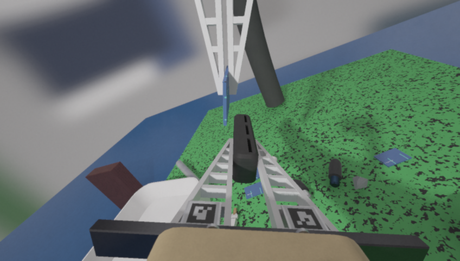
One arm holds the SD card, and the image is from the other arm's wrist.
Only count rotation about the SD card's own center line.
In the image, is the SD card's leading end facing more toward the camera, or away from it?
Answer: Away
